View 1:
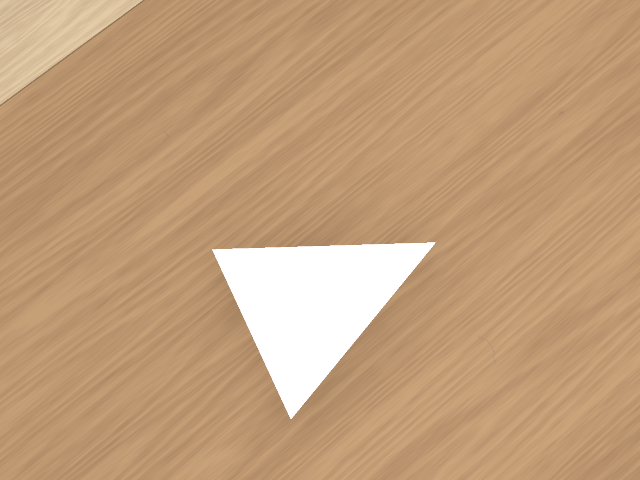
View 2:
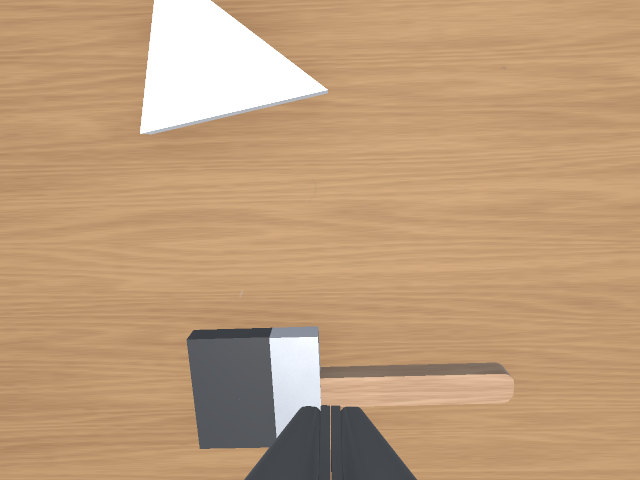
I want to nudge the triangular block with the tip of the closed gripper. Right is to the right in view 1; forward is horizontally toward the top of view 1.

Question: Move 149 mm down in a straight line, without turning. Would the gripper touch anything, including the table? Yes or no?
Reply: Yes
